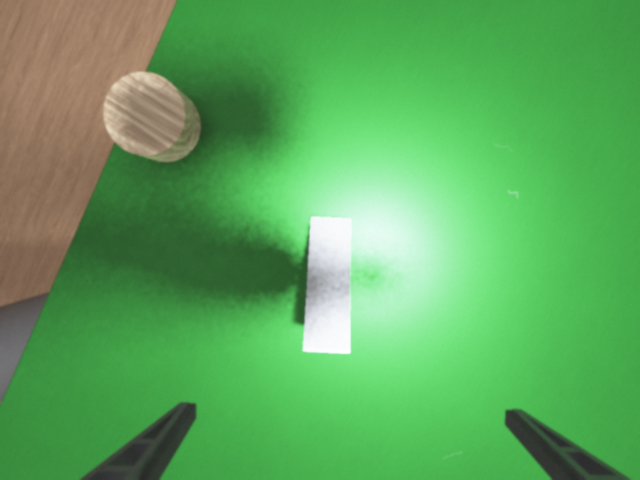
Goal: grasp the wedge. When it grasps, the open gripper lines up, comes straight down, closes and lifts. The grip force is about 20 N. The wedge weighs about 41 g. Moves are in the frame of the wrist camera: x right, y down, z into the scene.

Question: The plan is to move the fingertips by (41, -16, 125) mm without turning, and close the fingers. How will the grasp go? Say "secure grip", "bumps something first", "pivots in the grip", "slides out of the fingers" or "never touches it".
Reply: bumps something first
